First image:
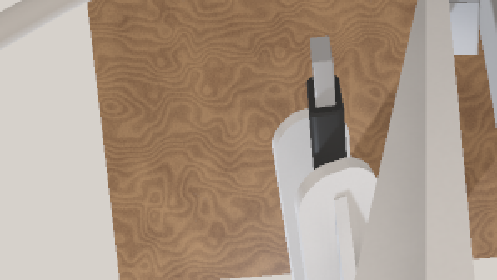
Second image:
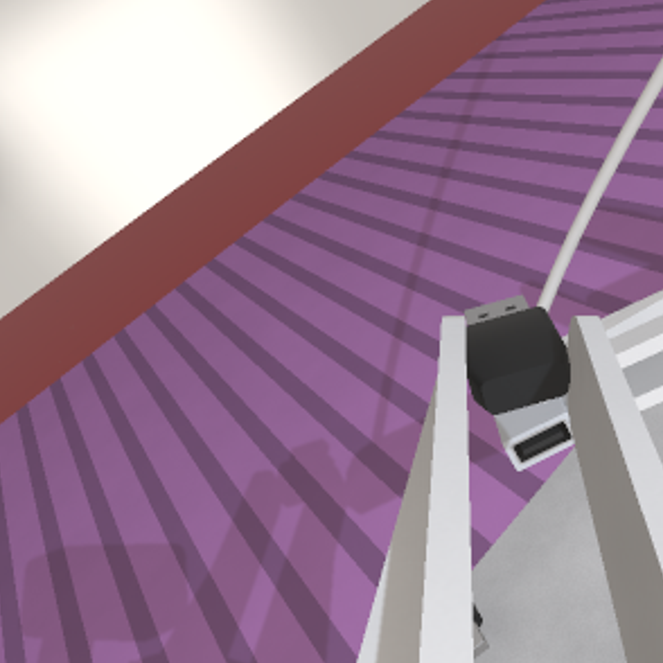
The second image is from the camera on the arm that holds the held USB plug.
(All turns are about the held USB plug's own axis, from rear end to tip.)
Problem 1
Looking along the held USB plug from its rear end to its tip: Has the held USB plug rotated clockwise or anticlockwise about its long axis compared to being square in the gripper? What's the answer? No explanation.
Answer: anticlockwise

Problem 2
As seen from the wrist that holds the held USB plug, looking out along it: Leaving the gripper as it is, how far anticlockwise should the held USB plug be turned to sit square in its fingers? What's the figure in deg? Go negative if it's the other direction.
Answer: -14

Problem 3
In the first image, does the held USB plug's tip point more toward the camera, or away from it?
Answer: toward
